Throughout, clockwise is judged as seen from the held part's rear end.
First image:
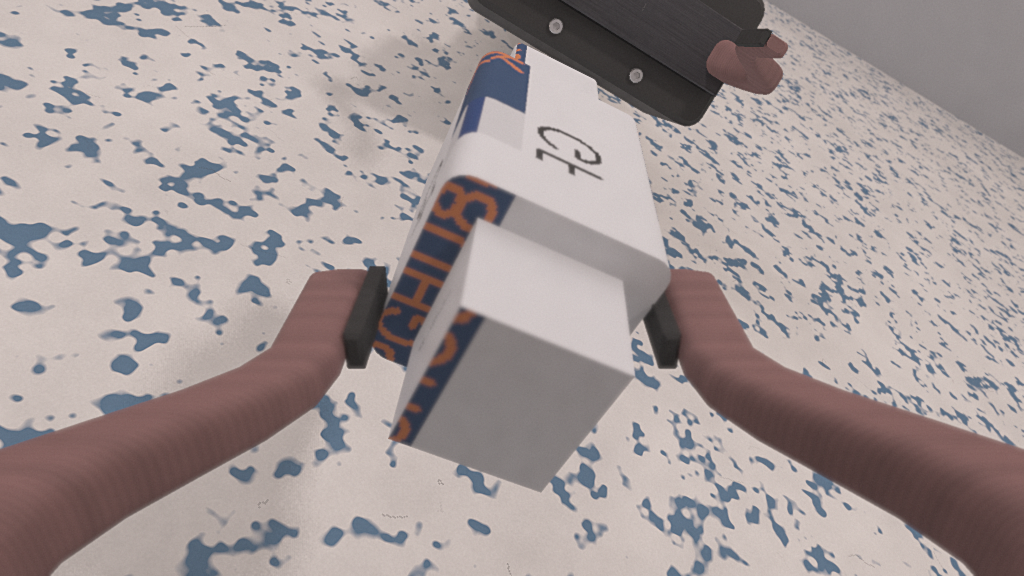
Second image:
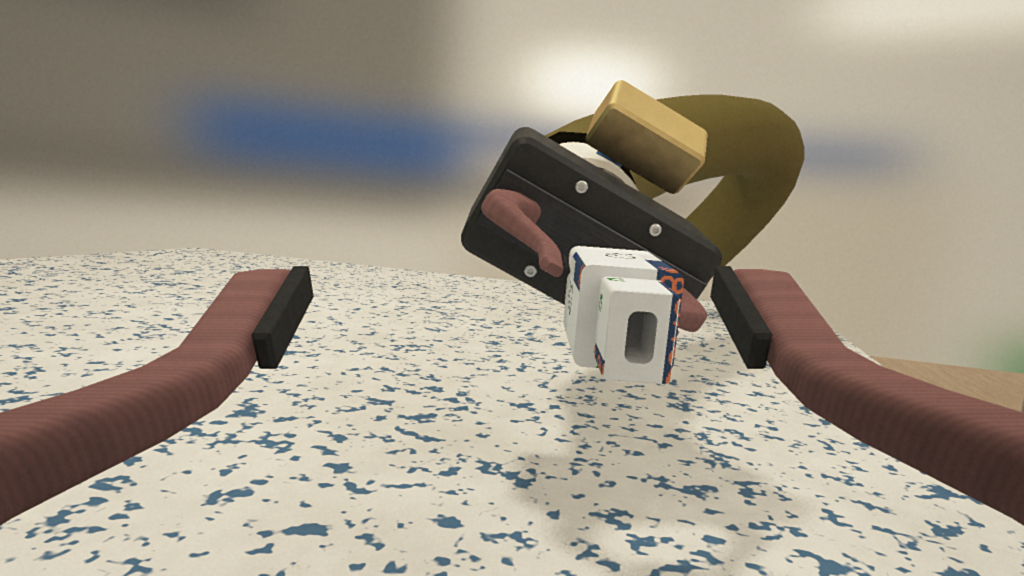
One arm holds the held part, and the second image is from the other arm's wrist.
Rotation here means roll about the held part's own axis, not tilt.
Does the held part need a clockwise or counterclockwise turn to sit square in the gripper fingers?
Counterclockwise

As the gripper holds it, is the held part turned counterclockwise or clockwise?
Clockwise

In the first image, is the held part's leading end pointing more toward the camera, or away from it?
Away
